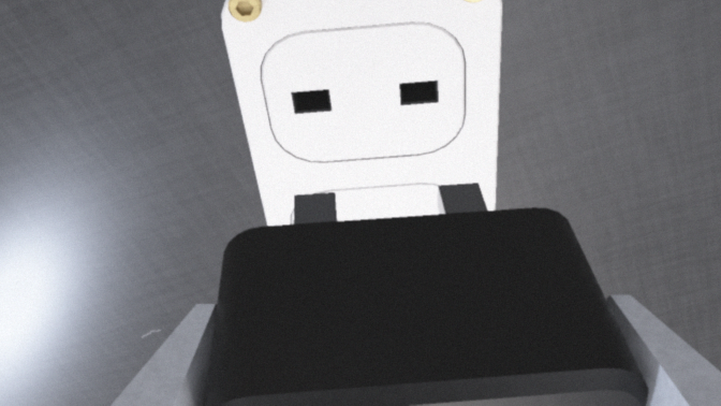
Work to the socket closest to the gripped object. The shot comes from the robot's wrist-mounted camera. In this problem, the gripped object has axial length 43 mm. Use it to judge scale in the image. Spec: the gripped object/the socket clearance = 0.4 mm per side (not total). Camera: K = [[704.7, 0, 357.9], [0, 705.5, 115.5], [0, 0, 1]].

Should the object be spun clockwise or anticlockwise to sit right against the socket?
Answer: anticlockwise

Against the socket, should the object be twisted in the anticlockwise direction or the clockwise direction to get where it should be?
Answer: anticlockwise
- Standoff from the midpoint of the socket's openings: 38 mm
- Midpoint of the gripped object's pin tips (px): (386, 196)

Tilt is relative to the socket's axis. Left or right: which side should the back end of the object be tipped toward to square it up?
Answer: Left

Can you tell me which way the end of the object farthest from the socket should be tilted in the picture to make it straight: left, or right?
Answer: Left

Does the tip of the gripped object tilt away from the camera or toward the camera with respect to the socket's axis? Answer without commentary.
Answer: Away

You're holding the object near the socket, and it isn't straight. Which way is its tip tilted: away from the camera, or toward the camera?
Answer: away
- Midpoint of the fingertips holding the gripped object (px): (411, 321)
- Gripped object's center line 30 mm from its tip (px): (412, 357)
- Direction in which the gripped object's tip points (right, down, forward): [-0.07, -0.54, 0.84]

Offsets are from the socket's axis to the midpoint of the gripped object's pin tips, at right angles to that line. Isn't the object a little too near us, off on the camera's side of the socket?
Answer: Yes

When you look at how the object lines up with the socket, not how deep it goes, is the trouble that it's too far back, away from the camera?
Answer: No
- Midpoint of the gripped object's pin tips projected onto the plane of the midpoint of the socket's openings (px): (377, 66)
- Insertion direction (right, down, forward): [-0.01, -0.59, 0.81]
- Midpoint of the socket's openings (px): (365, 97)
